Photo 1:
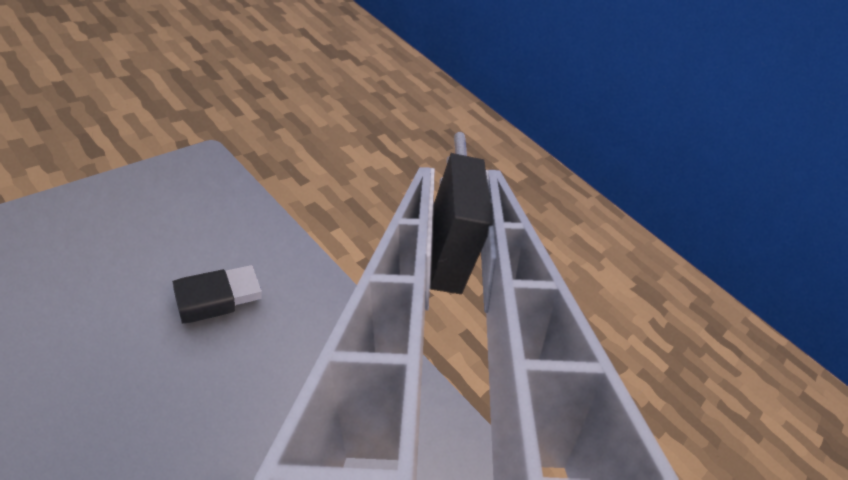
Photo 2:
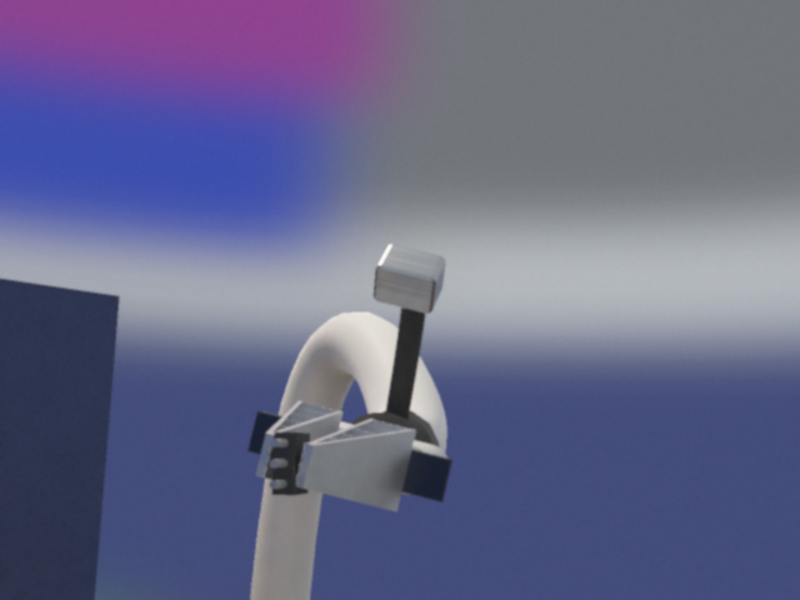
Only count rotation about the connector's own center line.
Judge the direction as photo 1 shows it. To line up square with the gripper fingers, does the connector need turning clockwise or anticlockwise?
Anticlockwise
